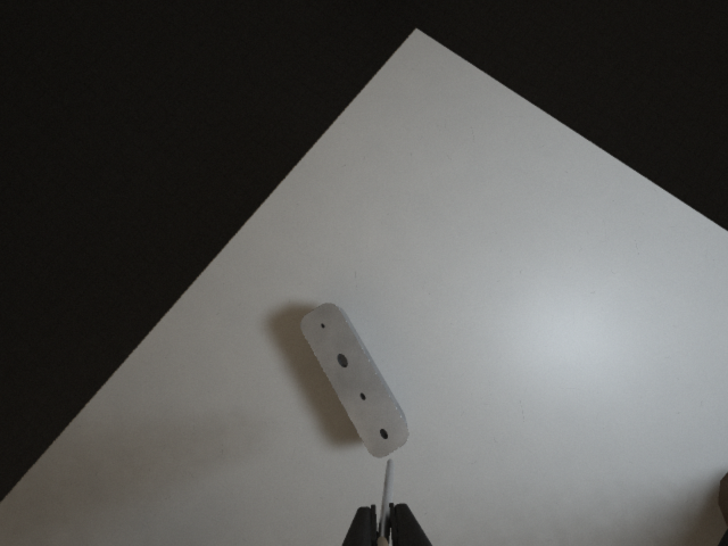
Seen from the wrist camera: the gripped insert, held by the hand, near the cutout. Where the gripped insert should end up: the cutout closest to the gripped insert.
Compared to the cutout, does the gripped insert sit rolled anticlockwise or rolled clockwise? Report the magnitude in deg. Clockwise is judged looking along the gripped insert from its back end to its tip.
clockwise, 27°

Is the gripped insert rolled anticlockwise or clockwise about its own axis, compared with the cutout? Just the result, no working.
clockwise

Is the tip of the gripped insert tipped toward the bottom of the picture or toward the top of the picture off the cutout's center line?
up

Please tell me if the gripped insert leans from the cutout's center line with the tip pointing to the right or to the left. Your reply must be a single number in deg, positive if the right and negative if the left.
+3

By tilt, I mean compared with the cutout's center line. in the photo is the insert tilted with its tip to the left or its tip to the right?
right

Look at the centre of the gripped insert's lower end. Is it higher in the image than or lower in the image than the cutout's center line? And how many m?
higher, 0.0030 m

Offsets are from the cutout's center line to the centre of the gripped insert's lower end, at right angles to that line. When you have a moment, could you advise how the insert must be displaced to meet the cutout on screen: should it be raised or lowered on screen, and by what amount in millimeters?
Lowered, 3.0 mm

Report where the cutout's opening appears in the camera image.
(383,433)

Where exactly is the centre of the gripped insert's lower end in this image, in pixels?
(390,466)

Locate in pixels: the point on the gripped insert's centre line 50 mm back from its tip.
(385,517)

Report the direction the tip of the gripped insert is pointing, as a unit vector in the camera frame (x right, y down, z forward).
[0.08, 0.09, 0.99]

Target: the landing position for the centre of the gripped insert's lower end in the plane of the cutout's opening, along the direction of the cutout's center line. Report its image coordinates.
(389,430)

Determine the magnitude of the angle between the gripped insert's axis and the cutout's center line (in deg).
5°
